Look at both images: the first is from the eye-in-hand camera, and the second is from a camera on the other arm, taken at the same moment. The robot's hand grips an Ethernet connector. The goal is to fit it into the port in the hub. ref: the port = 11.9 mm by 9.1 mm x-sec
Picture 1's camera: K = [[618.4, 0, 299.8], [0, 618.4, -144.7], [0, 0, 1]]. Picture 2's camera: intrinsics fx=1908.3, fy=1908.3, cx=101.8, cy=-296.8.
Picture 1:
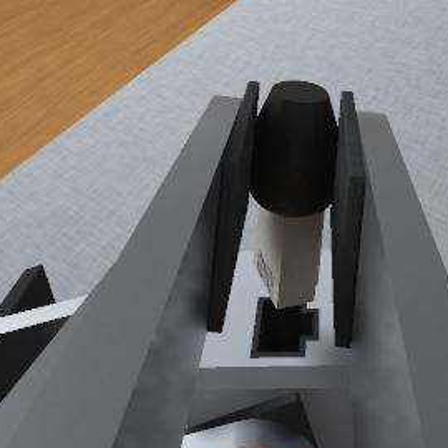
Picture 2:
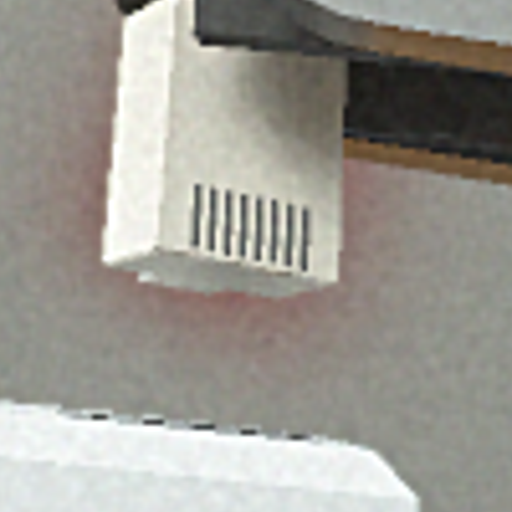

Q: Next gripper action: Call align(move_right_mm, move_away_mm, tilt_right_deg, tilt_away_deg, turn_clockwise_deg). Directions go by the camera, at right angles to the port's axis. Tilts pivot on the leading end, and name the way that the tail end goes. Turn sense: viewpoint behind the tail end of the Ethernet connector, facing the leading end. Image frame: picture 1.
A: align(-0.6, 1.4, -8, 1, 25)
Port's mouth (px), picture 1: [280, 325]
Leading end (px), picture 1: [282, 282]
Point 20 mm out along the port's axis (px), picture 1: [275, 208]
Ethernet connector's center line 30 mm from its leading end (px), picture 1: [298, 106]
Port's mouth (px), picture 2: [184, 426]
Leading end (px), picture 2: [219, 276]
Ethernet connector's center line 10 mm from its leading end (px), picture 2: [230, 103]
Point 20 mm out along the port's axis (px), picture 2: [213, 62]
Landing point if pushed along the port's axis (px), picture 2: [208, 428]
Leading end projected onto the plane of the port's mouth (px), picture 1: [284, 331]
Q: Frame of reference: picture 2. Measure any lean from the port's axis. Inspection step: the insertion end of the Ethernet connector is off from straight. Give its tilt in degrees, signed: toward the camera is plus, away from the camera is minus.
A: 8°
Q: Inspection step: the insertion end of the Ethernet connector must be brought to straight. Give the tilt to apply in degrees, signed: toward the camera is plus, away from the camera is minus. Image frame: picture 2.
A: -8°
